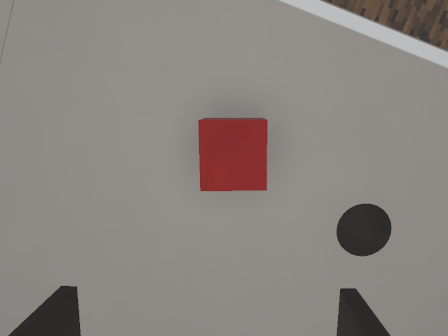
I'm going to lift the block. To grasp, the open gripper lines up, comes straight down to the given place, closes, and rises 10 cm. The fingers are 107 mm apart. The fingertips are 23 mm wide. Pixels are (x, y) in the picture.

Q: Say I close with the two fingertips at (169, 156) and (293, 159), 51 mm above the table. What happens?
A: It's held firmly, and lifts cleanly.
